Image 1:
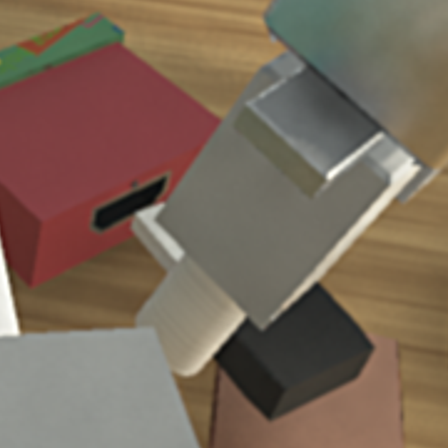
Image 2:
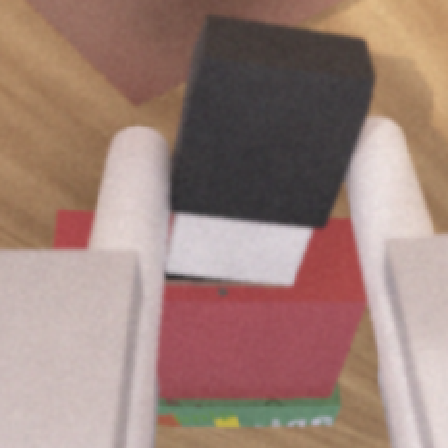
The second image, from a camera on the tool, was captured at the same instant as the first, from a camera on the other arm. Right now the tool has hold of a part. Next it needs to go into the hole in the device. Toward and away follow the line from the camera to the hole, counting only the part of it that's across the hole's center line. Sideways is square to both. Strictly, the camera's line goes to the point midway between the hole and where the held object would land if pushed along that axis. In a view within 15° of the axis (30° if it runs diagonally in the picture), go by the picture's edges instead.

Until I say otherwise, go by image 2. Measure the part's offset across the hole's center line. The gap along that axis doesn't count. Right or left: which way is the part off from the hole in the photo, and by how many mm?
Right, 1 mm
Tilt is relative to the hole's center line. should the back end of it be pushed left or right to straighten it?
left
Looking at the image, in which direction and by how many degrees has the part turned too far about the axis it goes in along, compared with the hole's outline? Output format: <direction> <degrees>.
clockwise 2
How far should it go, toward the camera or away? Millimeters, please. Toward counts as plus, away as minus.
-8 mm
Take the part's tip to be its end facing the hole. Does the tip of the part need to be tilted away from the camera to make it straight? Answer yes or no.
yes
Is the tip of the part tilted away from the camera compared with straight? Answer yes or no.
no
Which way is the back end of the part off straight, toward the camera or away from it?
Away from the camera, by 6°.
